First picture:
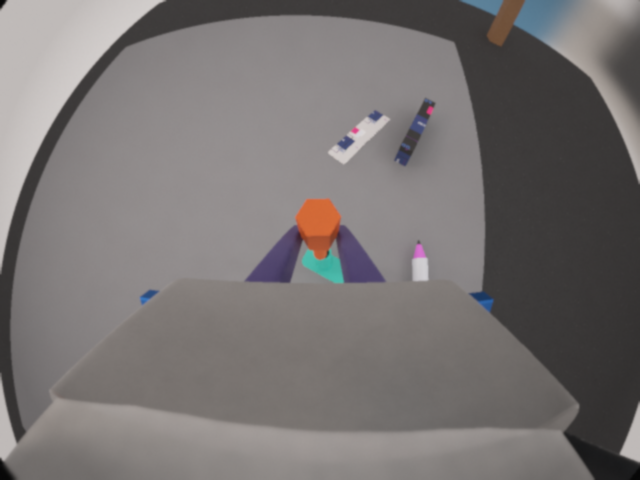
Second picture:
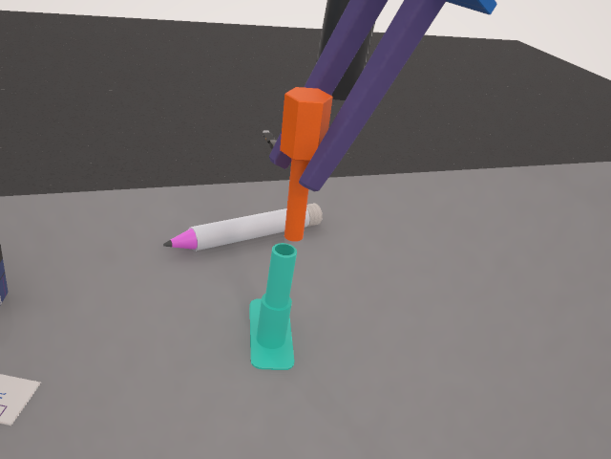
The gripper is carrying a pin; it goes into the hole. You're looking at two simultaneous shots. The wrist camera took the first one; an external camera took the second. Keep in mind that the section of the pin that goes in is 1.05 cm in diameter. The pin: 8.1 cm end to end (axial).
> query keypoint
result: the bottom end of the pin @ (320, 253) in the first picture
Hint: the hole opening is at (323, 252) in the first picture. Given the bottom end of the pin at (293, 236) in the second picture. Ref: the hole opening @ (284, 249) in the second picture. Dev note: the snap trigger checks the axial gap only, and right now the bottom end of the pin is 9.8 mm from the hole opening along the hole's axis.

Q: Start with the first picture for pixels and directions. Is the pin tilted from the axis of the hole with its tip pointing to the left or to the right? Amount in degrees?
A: Left, 1°
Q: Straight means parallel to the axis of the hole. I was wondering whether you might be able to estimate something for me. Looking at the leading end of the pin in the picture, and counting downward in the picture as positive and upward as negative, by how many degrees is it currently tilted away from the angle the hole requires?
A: +2°
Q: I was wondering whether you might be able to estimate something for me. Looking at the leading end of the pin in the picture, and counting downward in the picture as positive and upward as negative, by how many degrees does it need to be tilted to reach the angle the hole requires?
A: -2°
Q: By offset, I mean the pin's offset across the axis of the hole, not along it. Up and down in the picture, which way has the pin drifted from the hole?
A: Down
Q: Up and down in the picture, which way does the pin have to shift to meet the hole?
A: Up
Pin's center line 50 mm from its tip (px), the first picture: (319, 235)
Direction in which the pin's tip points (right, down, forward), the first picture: [0.00, 0.30, 0.95]
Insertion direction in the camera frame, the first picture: [0.02, 0.26, 0.96]
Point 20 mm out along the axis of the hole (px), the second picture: (289, 219)
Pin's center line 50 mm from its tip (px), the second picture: (302, 153)
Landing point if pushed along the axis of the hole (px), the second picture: (291, 250)
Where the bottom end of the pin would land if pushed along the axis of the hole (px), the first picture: (320, 255)
